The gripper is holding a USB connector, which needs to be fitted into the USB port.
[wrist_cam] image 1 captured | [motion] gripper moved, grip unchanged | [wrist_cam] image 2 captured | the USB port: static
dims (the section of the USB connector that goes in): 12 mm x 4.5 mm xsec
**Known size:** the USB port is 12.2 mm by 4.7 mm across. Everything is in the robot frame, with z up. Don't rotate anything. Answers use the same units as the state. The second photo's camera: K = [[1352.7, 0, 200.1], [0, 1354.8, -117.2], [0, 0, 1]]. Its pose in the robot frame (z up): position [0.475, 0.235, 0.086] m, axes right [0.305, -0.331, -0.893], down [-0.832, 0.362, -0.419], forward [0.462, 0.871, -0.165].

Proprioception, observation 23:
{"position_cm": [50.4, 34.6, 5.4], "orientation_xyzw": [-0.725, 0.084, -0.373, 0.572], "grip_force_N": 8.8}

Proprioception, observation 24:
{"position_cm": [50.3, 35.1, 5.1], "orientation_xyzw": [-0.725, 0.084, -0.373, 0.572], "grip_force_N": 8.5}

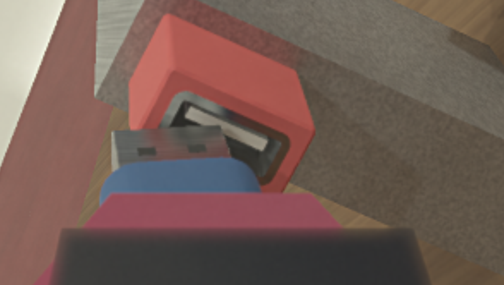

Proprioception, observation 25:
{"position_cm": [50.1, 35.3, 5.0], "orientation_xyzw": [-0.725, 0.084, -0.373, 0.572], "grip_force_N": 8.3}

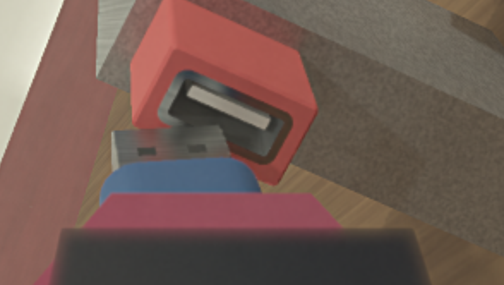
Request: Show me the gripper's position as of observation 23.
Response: [50.4, 34.6, 5.4]
